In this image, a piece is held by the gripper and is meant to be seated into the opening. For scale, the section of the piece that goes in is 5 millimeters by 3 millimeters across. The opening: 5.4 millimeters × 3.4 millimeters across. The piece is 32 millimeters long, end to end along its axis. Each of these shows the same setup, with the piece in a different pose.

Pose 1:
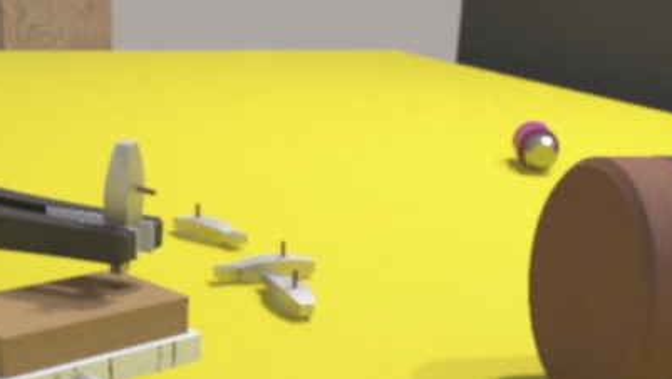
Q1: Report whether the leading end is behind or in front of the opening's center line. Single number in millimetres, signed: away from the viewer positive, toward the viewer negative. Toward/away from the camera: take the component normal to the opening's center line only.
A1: 0.0

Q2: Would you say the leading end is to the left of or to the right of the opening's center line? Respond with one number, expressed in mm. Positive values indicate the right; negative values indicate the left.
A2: -0.1

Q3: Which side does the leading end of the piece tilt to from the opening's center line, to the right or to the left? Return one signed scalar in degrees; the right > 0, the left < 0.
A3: -3

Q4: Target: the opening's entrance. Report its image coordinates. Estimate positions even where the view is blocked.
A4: (120, 286)

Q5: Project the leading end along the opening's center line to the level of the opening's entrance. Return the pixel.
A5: (120, 286)

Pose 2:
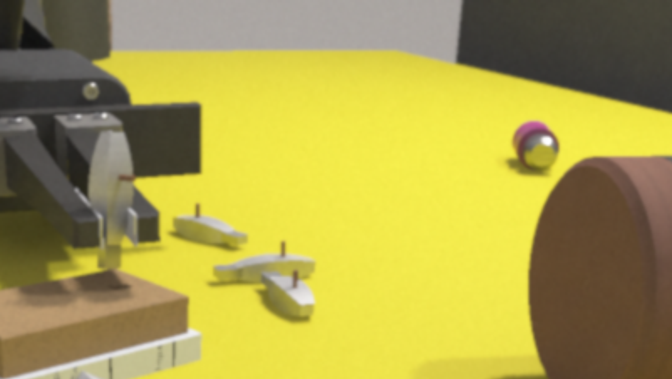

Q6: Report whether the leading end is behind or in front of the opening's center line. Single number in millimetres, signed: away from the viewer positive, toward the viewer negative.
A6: -2.0

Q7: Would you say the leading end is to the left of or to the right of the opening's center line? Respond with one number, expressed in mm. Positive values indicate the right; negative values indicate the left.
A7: -2.7

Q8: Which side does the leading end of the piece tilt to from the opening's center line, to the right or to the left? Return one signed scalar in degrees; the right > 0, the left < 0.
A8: -2

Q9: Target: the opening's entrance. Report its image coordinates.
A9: (120, 286)

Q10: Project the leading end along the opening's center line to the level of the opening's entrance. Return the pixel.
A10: (109, 289)
